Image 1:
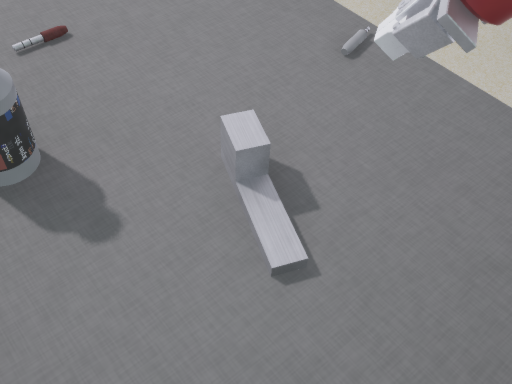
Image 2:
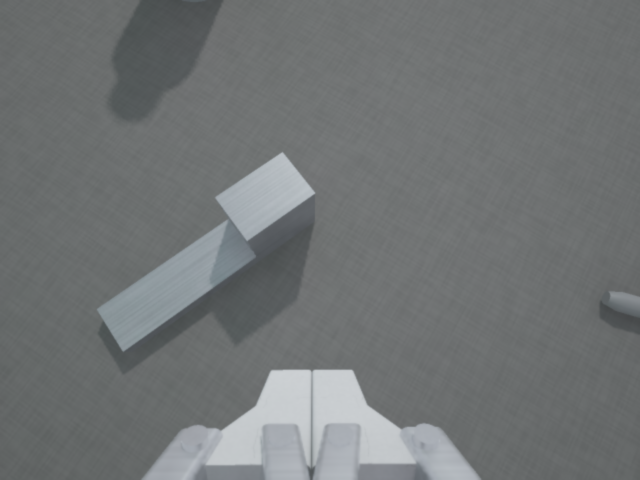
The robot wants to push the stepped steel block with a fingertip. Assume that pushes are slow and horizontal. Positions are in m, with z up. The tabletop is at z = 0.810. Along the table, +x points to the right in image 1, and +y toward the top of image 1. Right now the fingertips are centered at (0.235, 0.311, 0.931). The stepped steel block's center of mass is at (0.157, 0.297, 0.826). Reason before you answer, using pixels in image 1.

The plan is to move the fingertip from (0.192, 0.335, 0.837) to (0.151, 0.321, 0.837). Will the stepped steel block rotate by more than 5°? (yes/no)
Center of mass: (252, 174)
Path: (298, 128) to (245, 140)
Looking along the push, its line passes 0.025 m right of the center of mass.
Pushing on the right turns it counterclockwise.
Answer: yes
